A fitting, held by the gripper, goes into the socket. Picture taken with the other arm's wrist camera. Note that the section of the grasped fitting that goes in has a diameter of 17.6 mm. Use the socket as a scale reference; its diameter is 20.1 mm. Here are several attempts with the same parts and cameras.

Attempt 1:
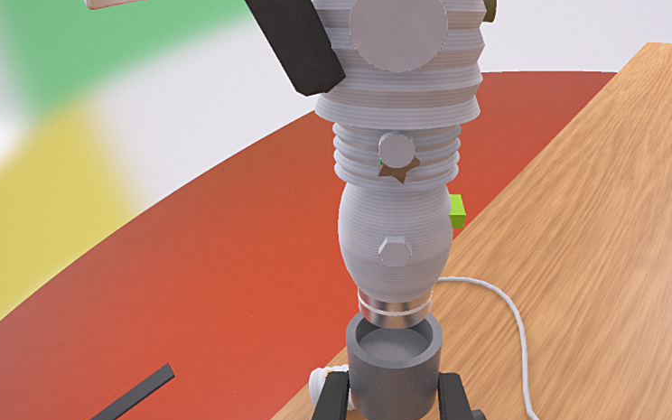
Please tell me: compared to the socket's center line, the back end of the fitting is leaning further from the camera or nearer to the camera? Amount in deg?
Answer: 0 deg
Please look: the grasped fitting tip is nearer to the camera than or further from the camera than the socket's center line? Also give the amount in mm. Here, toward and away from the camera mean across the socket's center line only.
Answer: 0.0 mm
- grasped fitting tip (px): [394, 306]

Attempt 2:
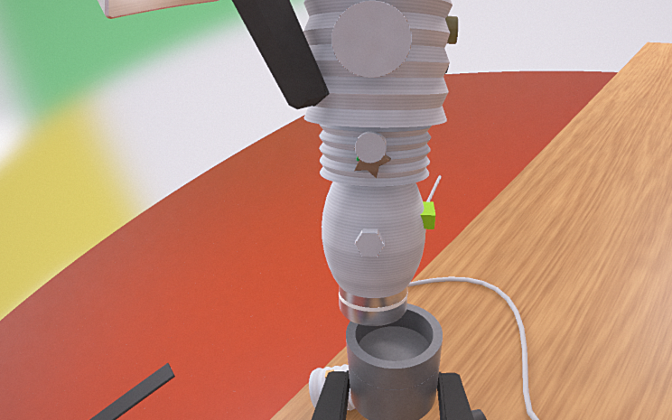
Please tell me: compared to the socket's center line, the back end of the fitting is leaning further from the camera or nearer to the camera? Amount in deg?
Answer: 8 deg further
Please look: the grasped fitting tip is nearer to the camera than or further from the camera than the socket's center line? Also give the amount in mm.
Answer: 5.7 mm further
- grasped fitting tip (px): [373, 308]

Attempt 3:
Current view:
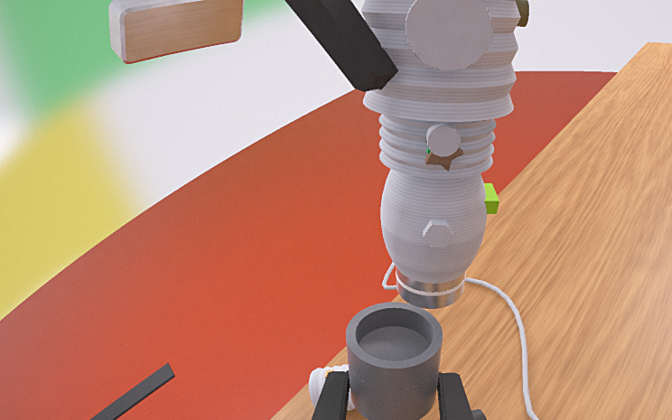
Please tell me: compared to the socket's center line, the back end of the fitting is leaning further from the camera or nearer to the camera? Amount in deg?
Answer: 0 deg
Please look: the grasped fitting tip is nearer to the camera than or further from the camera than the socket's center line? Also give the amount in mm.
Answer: 9.1 mm further
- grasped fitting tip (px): [429, 288]

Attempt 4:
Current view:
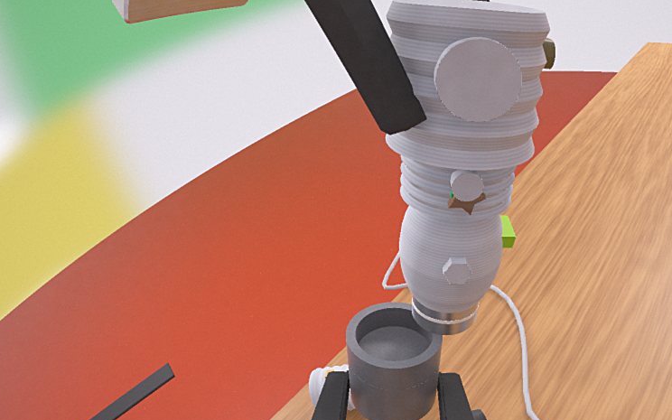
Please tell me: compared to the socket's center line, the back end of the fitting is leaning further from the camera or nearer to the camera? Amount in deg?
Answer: 2 deg nearer
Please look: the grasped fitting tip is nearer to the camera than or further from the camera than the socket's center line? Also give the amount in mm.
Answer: 8.4 mm further
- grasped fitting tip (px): [444, 313]

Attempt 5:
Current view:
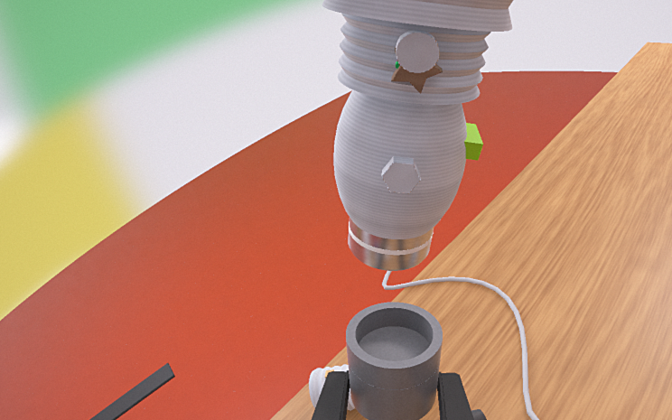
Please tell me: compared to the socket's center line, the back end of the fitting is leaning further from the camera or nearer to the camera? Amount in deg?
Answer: 5 deg nearer
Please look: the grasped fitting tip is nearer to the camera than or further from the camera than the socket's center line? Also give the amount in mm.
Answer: 2.5 mm nearer
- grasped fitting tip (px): [388, 245]

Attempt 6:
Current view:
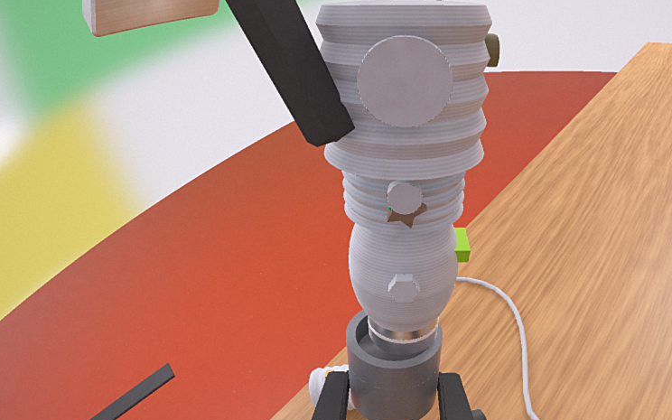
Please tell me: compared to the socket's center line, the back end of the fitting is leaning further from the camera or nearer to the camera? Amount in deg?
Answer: 0 deg
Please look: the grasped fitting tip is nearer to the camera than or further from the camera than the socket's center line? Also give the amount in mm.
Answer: 0.2 mm further
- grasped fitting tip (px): [403, 331]

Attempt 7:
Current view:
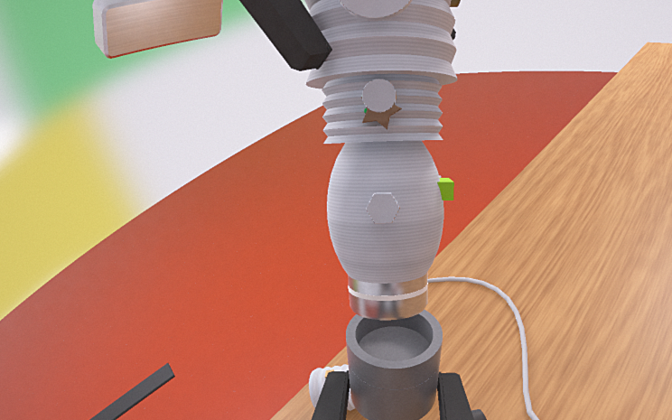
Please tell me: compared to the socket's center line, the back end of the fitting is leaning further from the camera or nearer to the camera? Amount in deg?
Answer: 19 deg further
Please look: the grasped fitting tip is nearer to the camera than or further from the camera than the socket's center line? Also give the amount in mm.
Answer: 6.3 mm nearer
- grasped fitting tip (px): [388, 305]

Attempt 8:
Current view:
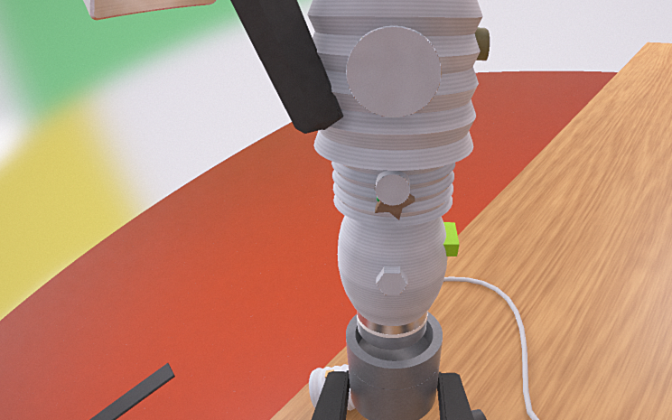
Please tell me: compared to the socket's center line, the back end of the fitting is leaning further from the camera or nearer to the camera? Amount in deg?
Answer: 0 deg
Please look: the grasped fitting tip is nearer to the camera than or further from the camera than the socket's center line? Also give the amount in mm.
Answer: 0.6 mm further
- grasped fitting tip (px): [391, 326]
